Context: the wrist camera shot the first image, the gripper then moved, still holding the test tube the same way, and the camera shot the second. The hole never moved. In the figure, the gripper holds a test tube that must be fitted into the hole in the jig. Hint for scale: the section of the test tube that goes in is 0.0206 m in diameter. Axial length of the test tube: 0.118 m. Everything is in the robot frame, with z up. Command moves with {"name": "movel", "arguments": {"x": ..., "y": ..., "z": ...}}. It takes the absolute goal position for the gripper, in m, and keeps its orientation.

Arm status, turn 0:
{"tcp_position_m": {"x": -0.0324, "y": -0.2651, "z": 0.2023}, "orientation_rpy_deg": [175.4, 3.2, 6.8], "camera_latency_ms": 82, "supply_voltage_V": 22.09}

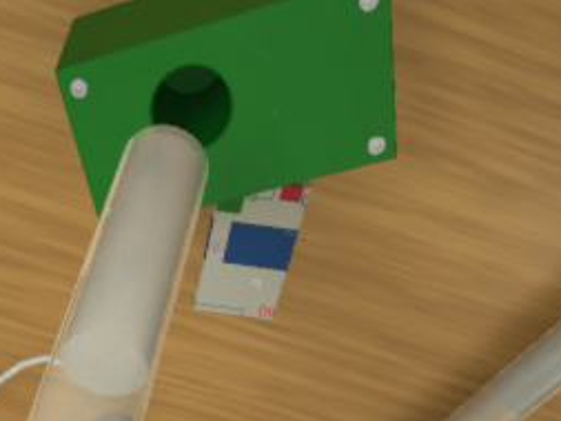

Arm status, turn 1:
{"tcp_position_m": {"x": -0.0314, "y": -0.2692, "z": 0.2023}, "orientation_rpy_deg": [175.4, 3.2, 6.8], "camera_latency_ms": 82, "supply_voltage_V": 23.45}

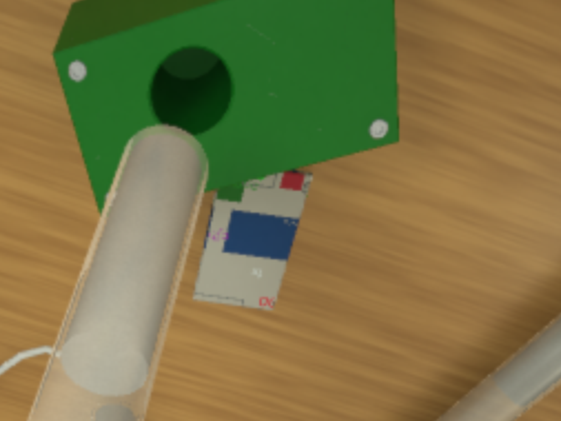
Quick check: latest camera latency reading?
82 ms
